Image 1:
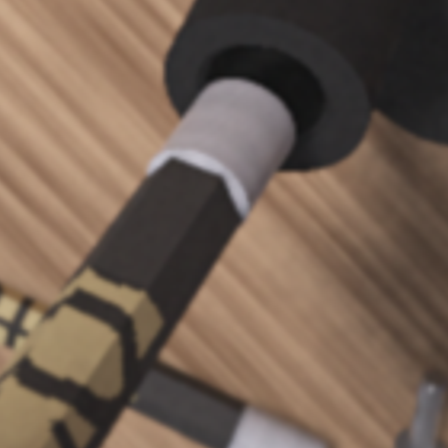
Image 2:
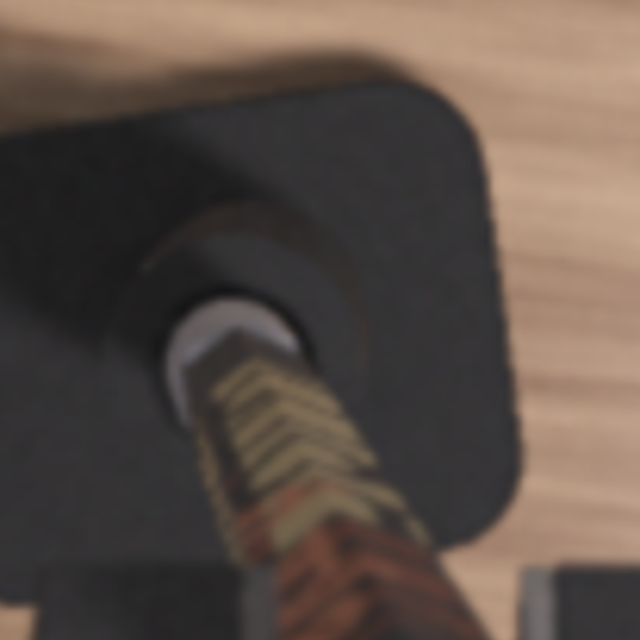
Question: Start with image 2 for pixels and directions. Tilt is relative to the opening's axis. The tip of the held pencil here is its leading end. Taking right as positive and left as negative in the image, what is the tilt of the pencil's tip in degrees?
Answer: -8°

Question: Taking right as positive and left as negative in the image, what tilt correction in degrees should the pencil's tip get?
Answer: 8°

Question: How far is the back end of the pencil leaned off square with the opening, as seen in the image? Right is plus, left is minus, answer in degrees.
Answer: 8°

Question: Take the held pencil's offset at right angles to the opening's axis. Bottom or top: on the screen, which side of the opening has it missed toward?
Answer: top

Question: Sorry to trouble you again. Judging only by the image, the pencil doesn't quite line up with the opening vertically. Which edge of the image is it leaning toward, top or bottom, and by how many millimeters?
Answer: Top, 0.8 mm

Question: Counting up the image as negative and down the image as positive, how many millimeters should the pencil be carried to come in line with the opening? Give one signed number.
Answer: +0.8 mm
